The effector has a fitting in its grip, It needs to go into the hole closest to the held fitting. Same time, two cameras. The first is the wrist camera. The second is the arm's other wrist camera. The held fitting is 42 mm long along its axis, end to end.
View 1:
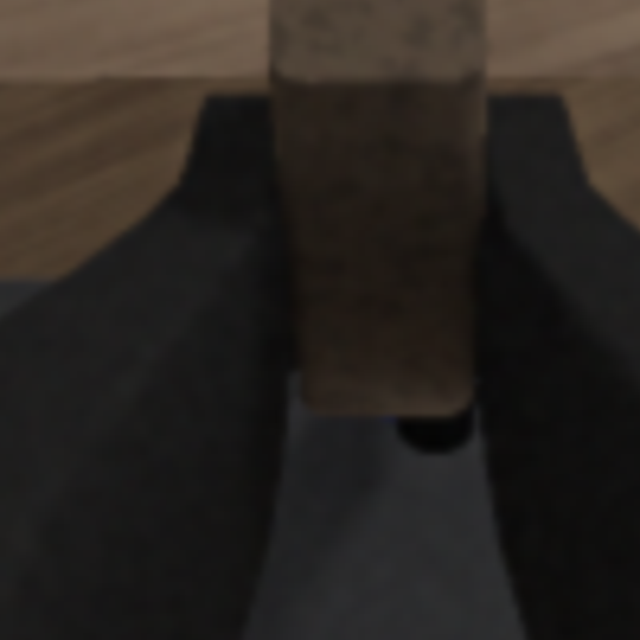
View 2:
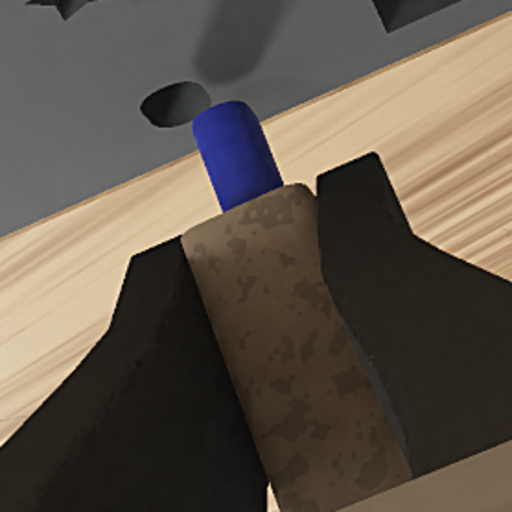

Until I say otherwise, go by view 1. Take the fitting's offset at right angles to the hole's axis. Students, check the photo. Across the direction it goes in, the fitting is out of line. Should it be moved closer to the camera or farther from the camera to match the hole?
Closer
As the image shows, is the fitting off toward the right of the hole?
No
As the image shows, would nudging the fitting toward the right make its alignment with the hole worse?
No
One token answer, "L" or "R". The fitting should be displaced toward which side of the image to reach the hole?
R
